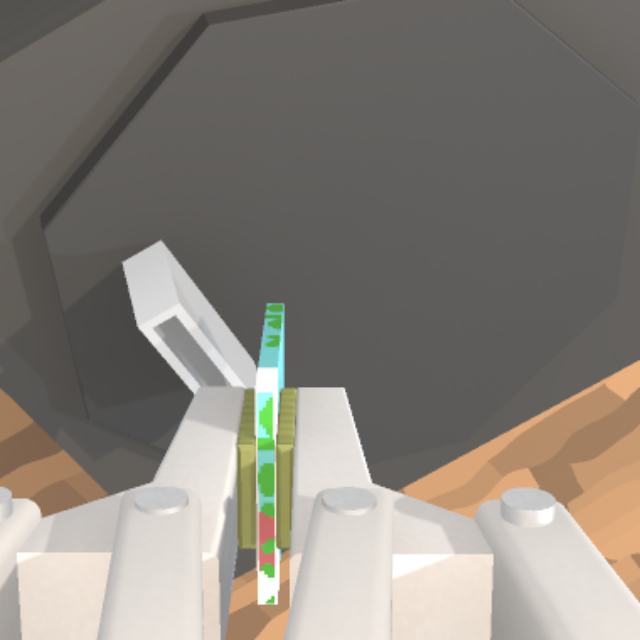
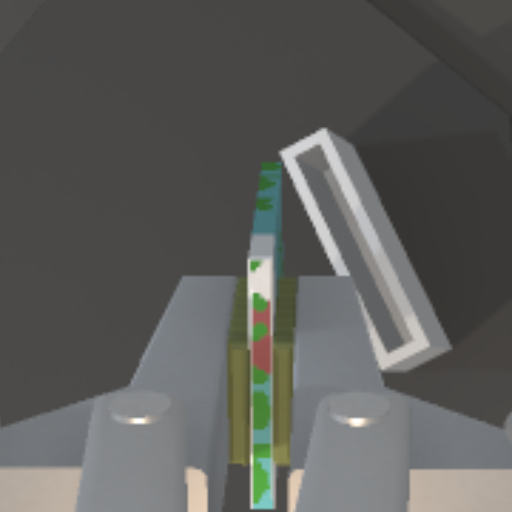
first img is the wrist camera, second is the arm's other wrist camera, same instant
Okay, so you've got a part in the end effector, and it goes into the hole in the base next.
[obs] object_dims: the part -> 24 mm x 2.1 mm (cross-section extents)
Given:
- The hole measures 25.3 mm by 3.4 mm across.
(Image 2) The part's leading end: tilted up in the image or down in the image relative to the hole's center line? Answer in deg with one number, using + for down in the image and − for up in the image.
-18

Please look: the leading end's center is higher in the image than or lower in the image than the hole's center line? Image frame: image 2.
lower

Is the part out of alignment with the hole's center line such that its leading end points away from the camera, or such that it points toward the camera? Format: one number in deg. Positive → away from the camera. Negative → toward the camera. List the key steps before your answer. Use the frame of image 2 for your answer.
Leading end at [273, 265]
30 mm back along its center line: [262, 377]
If it were straight, that would be at [174, 240]
The difference has a component of 111.4 px toward the camera
At about 10.43 px/mm, that's 111.4 / 10.43 = 10.7 mm
Its back end leans asin(10.7 / 30) = 21° that way, so its leading end points away from the camera
Answer: +21

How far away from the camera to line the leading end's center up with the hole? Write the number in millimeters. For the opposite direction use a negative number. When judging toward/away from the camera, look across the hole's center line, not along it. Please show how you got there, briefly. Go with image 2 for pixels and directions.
Image 2: leading end at [273, 265], hole at [352, 246]
Image 1: leading end at [276, 392], hole at [210, 378]
Let g be the gap along the axis, d the offset away from image 2's camera, and s the offset downward in image 2
s ≈ 4.7 mm
In image 2 it looks 7.6 mm out along the axis: 0.26 g + 0.96 d - 0.05 s = 7.6
In image 1 it looks 4.1 mm out along the axis: 0.7 g + 0.32 d - 0.64 s = 4.1
Solving: g = 7.3 mm, d = 6.2 mm
Answer: -6.2

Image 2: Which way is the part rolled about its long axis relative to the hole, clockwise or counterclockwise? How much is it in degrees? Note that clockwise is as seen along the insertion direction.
clockwise, 29°

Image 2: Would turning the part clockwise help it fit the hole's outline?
No.

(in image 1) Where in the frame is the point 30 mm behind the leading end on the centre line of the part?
[267, 491]

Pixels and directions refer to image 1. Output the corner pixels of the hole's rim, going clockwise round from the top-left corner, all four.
[152, 328], [175, 315], [263, 424], [242, 436]

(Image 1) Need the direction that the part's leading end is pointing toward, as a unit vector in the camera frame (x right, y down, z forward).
[0.02, -0.22, 0.97]

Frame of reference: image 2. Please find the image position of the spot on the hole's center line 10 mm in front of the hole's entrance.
[330, 238]

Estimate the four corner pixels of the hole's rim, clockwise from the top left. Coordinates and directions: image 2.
[294, 156], [319, 143], [414, 340], [387, 353]

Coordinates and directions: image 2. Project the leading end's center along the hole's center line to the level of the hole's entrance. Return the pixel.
[292, 270]

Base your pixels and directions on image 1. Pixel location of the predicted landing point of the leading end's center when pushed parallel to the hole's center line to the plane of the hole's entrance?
[262, 354]
